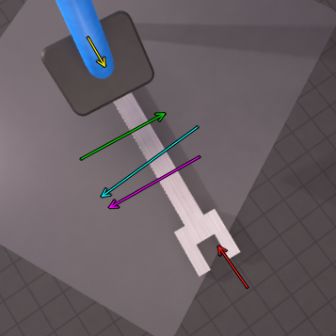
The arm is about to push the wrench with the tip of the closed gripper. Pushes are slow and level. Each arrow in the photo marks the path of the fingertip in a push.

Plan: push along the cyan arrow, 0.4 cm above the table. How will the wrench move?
It slides, and turns counterclockwise by about 40° (seen from above).
